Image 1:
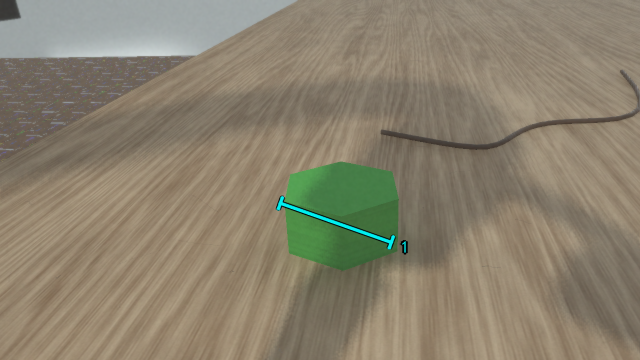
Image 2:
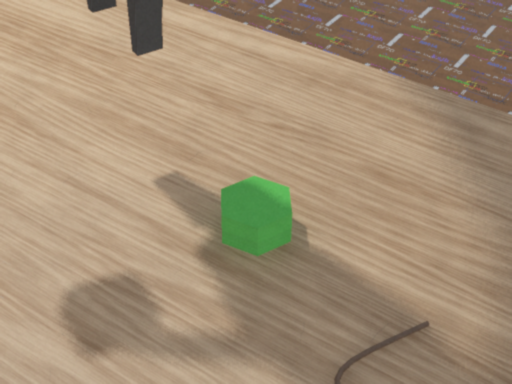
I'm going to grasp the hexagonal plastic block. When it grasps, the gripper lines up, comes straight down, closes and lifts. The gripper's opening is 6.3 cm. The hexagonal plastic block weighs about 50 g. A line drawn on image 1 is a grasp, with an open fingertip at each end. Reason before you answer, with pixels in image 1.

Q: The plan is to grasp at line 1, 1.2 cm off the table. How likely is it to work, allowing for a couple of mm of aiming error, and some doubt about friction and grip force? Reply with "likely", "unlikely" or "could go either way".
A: Open fingertips: [280, 203] and [391, 242]
Way in: clear.
The fingers overlap it by 1.4 cm from their tips.
Width at the pads: 5.4 cm
Once gripped, the pads press on it about 10° from head-on.
Weight: about 50 g
Center of mass: [341, 211], 0.8 cm horizontally from the middle of where it's gripped
The pads can hold that.
Answer: likely
